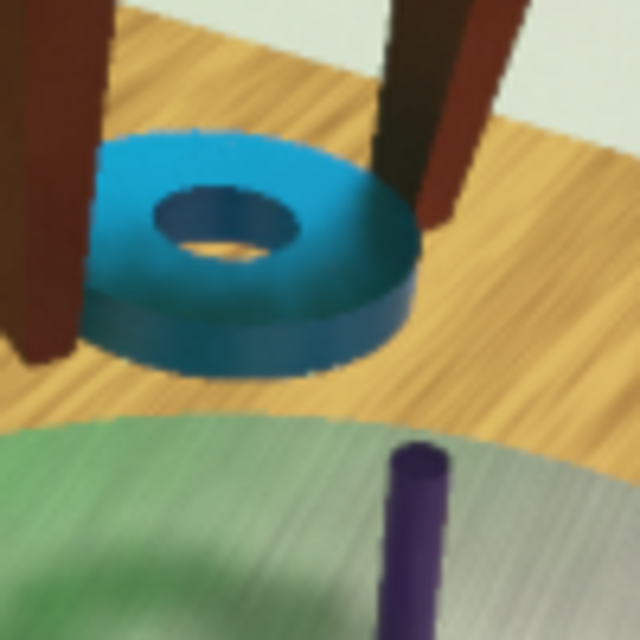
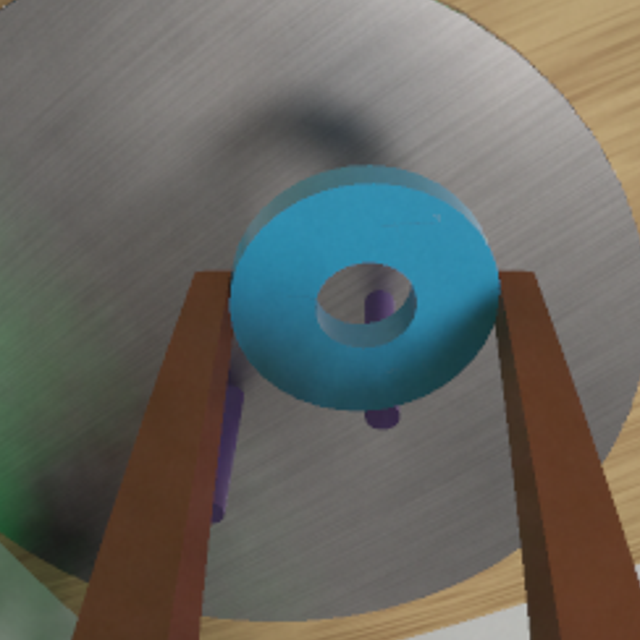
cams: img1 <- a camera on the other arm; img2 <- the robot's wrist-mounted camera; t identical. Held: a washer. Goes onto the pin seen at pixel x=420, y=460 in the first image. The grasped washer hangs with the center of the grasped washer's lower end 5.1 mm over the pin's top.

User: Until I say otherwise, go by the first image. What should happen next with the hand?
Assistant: Tilt the washer's tail end 4 degrees to the left and 3 degrees nearer to the camera, pivoting on its leading end. Move the washer 21.2 mm to the right and 23.6 mm nearer to the camera. Then slide it straight on.
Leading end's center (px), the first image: (220, 278)
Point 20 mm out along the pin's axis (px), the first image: (435, 285)
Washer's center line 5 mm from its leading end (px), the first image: (224, 235)
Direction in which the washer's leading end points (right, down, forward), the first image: [-0.08, 0.73, 0.68]
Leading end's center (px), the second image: (362, 283)
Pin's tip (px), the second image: (382, 416)
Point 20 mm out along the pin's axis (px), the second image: (384, 494)
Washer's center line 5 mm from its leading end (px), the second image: (365, 301)
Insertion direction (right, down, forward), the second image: [0.00, -0.54, 0.84]
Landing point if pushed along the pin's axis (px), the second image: (362, 267)
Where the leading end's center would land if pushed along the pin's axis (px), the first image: (220, 319)
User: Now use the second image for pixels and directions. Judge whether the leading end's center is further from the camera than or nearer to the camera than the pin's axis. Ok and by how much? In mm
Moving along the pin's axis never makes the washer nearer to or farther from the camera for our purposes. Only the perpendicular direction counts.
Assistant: Nearer, 31.6 mm
